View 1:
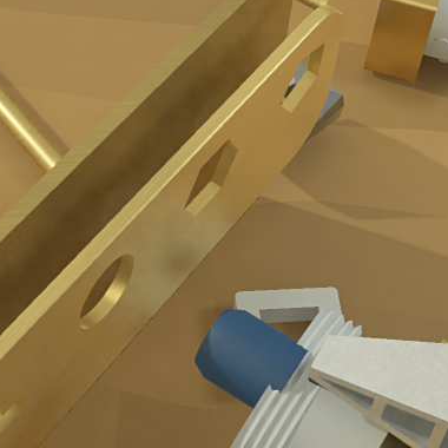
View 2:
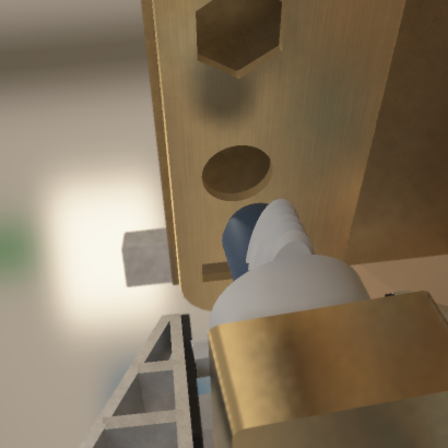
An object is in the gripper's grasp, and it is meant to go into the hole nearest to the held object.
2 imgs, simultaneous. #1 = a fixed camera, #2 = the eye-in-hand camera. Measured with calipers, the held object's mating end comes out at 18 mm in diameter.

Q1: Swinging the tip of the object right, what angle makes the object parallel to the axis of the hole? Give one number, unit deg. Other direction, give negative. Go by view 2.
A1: 4
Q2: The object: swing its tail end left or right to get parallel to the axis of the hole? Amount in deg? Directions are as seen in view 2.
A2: 4° left
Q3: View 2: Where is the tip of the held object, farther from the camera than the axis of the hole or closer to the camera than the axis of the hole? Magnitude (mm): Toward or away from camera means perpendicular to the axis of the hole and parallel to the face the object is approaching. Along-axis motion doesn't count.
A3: 5.2 mm closer
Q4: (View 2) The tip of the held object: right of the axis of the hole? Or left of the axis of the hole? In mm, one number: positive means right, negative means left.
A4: 1.1
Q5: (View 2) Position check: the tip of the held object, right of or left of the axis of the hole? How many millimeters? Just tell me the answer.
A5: 1.1 mm right
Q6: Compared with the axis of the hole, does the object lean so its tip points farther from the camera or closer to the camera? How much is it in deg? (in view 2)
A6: 3° farther
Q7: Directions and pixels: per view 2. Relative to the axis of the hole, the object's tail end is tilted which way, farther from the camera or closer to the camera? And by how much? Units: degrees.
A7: 3° closer
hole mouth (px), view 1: [107, 291]
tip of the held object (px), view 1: [211, 335]
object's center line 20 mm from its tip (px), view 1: [286, 382]
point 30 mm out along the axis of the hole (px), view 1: [212, 361]
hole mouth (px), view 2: [237, 174]
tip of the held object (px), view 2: [254, 225]
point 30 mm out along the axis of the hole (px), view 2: [256, 251]
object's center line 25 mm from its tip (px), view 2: [282, 300]
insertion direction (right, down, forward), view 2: [-0.12, -0.75, 0.66]
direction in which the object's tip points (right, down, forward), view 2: [-0.18, -0.69, 0.70]
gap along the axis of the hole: 26.1 mm
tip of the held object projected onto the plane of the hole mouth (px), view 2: [237, 159]
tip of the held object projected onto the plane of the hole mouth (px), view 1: [121, 276]
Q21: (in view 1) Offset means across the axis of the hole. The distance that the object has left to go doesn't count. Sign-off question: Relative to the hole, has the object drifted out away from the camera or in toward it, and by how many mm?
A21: Out away from the camera, 2.4 mm
